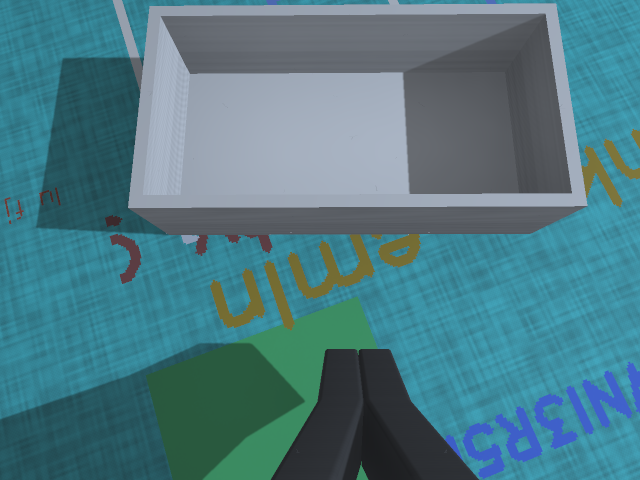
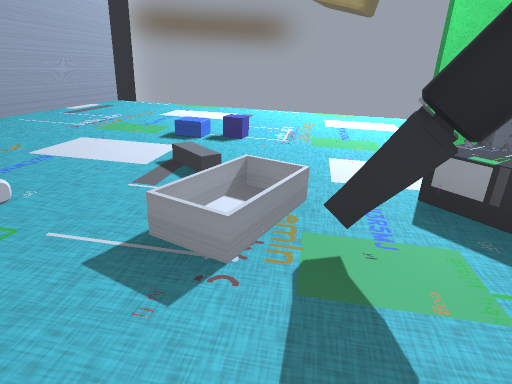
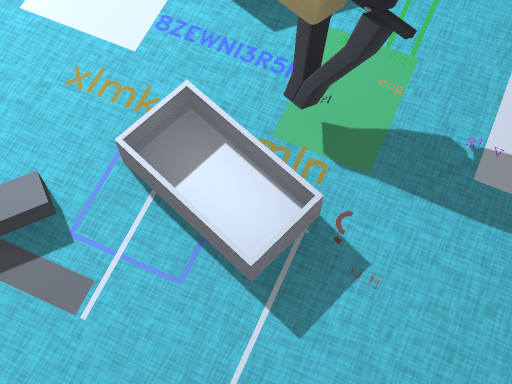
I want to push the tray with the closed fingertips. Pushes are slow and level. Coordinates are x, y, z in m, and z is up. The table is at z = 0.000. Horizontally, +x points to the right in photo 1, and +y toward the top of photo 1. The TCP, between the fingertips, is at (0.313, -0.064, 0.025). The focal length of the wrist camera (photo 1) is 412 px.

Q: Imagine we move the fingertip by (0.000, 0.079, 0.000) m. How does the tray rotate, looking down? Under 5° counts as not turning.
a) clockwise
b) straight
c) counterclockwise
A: b
